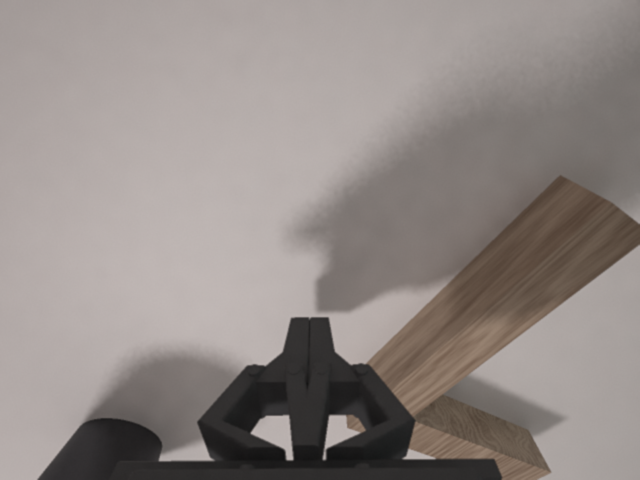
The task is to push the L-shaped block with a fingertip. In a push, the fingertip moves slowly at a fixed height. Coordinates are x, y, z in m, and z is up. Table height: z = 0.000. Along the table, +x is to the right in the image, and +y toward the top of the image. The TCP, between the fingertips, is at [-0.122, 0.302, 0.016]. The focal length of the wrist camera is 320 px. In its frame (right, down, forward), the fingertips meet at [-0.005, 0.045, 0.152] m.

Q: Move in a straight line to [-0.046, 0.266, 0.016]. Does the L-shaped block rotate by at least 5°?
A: No

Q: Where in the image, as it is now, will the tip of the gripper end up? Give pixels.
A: [452, 380]

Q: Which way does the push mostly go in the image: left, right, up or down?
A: right
